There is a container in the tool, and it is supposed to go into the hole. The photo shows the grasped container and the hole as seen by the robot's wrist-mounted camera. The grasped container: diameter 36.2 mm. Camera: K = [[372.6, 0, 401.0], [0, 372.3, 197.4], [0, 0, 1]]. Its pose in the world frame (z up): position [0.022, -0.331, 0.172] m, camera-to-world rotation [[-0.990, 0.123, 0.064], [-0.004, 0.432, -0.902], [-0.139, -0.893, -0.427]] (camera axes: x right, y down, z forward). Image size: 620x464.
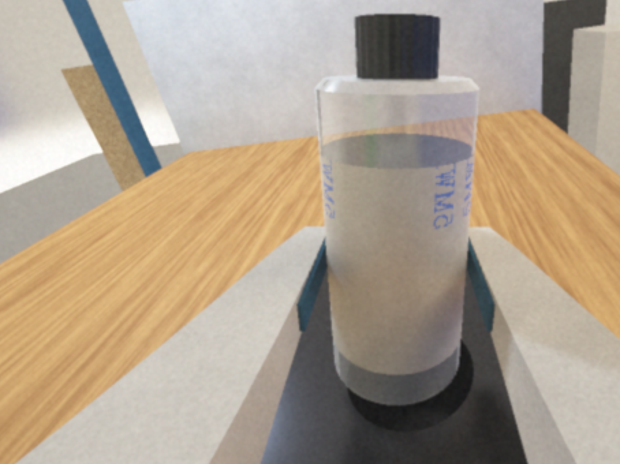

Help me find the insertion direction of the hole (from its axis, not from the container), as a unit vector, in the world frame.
[0.00, 0.00, -1.00]

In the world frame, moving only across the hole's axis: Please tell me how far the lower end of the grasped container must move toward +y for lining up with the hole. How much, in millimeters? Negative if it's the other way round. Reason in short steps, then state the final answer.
Move to the right ≈ 3.0 mm, along [-0.99, -0.16, 0.00]
Move away from the viewer ≈ -2.5 mm, along [0.16, -0.99, 0.00]
y: 3.0 × -0.16 + -2.5 × -0.99 = 2.0 mm
Final answer: 2.0

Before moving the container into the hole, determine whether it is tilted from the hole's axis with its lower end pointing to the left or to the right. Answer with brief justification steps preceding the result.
Lower end at (397, 356)
50 mm back along its center line: (397, 199)
If it were straight, that would be at (366, 208)
The difference has a component of 31.8 px to the right
At about 4.1 px/mm, that's 31.8 / 4.1 = 7.8 mm
Its back end leans asin(7.8 / 50) = 9° that way, so its lower end points to the left
Final answer: Left

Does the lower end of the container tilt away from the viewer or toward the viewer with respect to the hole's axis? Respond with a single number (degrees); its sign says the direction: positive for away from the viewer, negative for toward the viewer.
-4

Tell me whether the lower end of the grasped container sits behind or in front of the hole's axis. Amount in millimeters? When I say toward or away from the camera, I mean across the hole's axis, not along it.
2.5 mm behind

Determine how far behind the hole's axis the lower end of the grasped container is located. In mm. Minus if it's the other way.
2.5

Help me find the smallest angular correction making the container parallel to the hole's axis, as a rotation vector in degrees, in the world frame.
[-5, 8, 0]

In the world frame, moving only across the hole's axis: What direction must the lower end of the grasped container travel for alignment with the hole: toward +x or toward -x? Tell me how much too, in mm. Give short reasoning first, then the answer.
Move to the right ≈ 3.0 mm, along [-0.99, -0.16, 0.00]
Move away from the viewer ≈ -2.5 mm, along [0.16, -0.99, 0.00]
x: 3.0 × -0.99 + -2.5 × 0.16 = -3.4 mm
Final answer: 3.4 mm -x
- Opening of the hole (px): (409, 368)
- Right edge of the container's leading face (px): (449, 351)
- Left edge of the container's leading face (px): (342, 362)
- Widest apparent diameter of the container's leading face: 109 px
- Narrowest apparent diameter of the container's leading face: 82 px
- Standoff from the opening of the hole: 2.9 mm
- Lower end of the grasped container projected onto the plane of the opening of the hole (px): (398, 363)
